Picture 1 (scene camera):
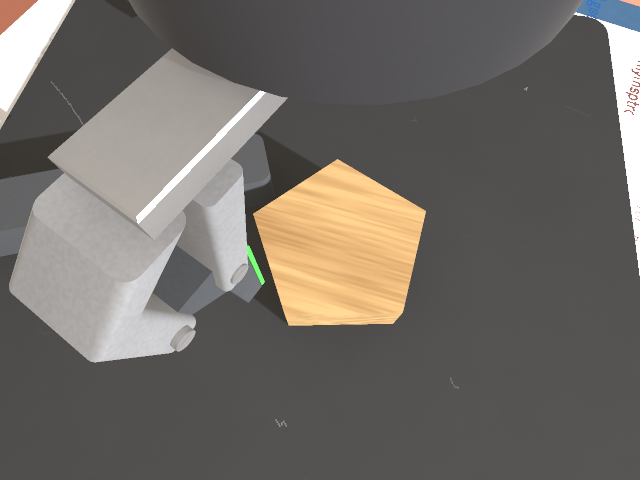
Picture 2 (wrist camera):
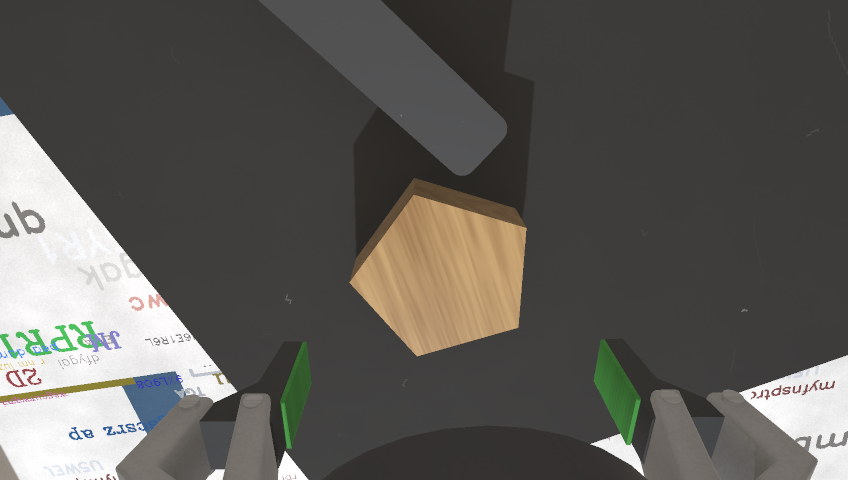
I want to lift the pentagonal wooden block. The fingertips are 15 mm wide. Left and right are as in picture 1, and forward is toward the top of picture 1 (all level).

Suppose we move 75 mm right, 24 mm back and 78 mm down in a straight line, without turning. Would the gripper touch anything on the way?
No
